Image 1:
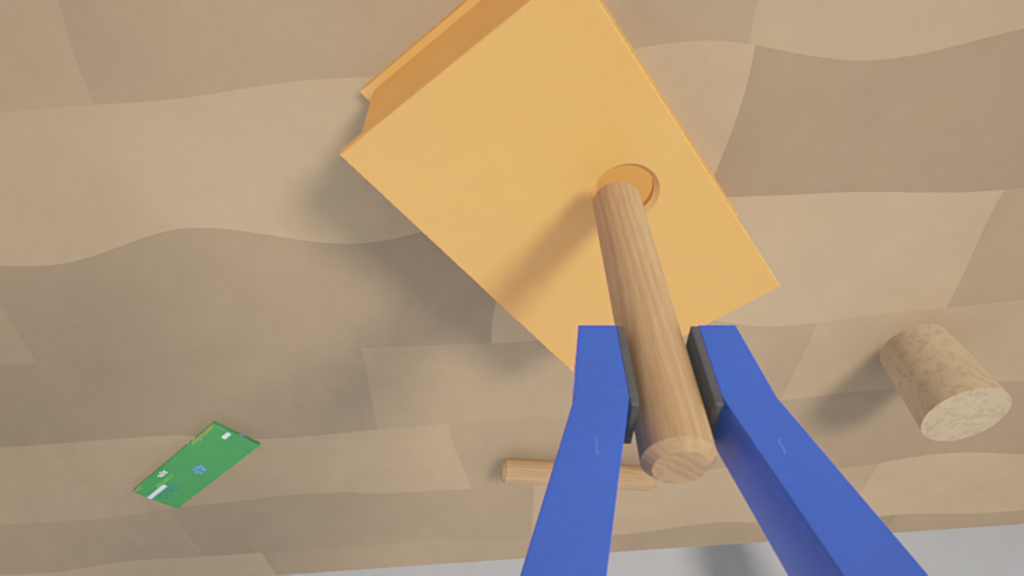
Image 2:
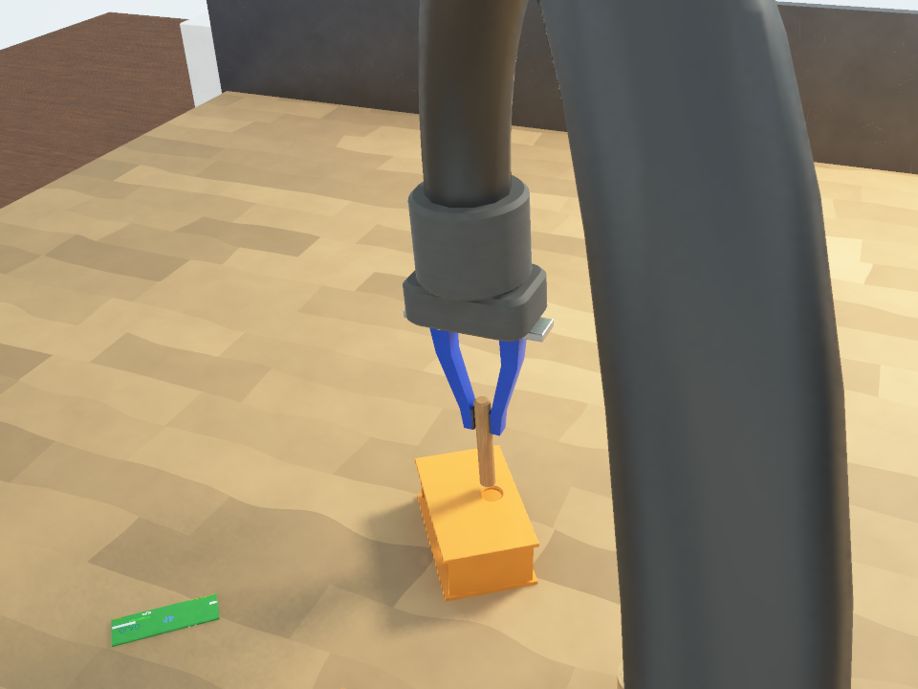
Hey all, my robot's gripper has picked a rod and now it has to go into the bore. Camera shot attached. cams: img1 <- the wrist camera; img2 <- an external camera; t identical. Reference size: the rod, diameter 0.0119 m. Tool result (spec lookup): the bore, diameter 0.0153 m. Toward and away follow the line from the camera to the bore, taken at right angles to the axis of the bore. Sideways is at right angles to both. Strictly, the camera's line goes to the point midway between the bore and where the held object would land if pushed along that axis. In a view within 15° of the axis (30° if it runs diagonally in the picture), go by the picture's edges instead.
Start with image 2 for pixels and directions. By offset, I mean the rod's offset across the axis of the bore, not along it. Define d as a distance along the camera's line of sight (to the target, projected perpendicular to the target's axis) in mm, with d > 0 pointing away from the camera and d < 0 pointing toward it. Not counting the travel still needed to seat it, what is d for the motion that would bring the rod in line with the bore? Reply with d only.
-4
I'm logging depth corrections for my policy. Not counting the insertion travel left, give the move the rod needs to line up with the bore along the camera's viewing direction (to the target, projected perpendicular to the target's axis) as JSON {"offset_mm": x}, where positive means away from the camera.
{"offset_mm": -4}
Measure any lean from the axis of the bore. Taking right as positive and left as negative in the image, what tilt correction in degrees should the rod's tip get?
-3°
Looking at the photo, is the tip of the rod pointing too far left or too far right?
It's pointing too far right.
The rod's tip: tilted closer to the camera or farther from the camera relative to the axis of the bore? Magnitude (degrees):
closer, 1 deg
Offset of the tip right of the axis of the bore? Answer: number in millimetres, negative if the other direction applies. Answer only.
-3
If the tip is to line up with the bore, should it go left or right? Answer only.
right
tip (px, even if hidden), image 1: (615, 199)
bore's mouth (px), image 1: (625, 194)
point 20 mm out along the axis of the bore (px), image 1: (642, 239)
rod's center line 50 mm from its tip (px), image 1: (650, 343)
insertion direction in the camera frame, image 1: [-0.05, -0.64, 0.77]
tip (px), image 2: (487, 483)
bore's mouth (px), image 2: (491, 493)
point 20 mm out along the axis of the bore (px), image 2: (491, 473)
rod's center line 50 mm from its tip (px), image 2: (484, 430)
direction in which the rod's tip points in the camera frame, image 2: [0.07, 0.84, 0.53]
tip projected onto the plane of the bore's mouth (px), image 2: (487, 489)
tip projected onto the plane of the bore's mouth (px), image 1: (611, 185)
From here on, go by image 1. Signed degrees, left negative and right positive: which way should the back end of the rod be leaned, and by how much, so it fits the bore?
+3°
